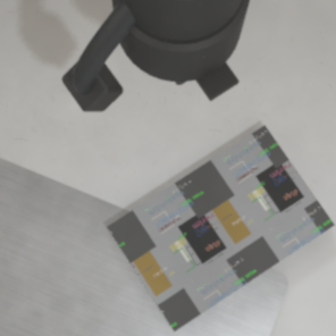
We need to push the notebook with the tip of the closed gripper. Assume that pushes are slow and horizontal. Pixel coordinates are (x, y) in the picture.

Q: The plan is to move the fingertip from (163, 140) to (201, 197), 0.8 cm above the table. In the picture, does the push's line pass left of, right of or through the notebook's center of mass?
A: Through it

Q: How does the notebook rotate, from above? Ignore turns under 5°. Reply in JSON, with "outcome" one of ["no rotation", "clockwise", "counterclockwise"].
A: {"outcome": "no rotation"}
